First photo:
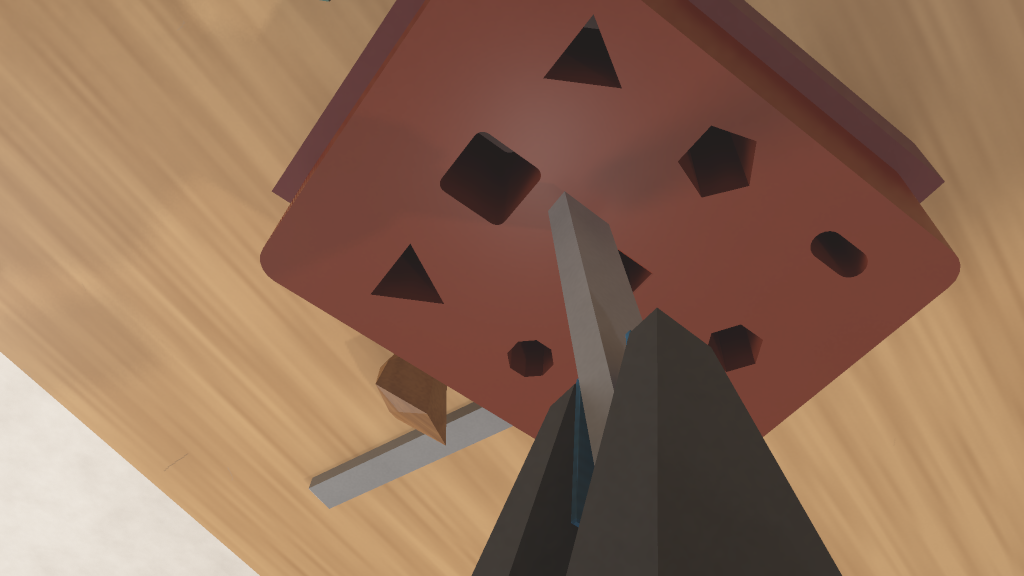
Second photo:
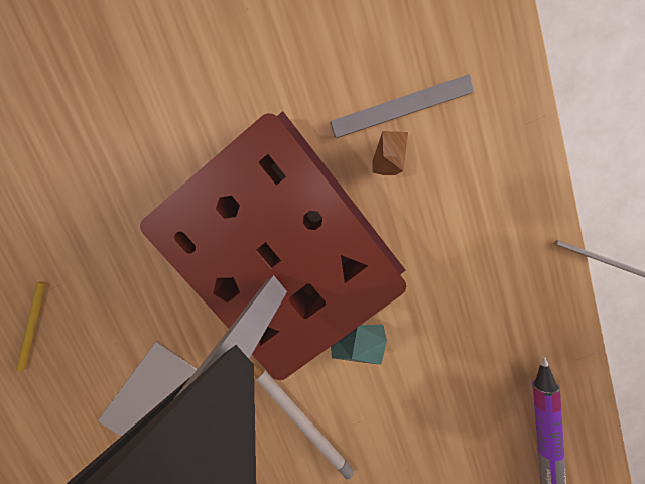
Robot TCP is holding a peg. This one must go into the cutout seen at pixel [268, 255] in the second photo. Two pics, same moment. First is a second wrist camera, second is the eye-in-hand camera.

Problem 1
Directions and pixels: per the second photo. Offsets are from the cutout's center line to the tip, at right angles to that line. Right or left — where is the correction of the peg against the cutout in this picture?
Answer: Left

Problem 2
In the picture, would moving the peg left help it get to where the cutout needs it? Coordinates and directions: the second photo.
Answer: Yes

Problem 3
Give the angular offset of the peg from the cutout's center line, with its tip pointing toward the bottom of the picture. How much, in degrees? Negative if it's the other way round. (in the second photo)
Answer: -6

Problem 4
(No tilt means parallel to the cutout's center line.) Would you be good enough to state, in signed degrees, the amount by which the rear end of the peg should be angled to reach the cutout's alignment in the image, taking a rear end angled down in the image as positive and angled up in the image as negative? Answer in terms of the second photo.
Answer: -6°

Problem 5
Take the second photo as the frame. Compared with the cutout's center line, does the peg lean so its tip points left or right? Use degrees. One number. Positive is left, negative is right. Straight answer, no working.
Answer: -7

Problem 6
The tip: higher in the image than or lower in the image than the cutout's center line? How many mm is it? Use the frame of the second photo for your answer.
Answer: Lower, 14.1 mm

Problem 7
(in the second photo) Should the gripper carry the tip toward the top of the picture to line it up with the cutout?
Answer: Yes
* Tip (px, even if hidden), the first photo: [578, 216]
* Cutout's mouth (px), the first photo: [617, 268]
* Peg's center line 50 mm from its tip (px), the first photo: [614, 353]
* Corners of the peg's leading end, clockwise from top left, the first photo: [564, 194], [604, 223], [591, 238], [552, 209]
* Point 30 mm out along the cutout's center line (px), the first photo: [623, 364]
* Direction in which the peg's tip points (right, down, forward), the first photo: [-0.03, -0.42, 0.91]
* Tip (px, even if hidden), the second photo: [277, 285]
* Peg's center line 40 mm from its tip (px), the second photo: [246, 331]
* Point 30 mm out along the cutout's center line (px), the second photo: [254, 272]
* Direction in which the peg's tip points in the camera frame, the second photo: [0.14, -0.28, 0.95]
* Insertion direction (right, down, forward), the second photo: [0.01, -0.18, 0.98]
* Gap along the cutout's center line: 3.3 mm
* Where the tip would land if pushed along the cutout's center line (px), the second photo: [278, 283]
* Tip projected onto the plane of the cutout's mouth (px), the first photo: [578, 208]
